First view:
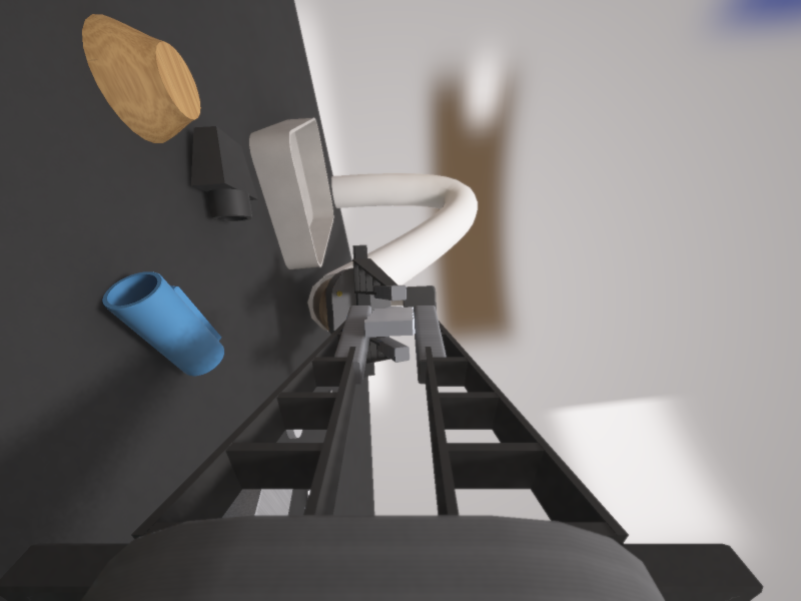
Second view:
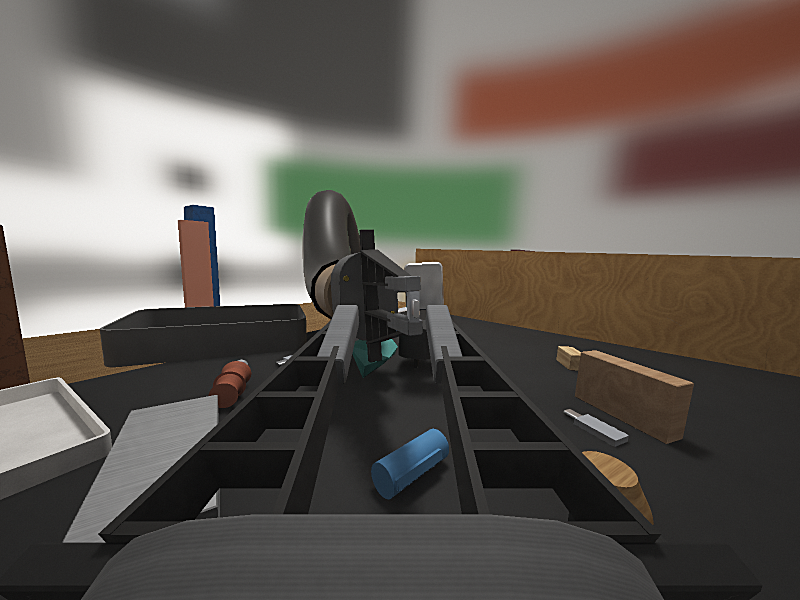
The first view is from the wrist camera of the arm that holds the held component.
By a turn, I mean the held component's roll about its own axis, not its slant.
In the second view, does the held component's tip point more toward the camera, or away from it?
toward
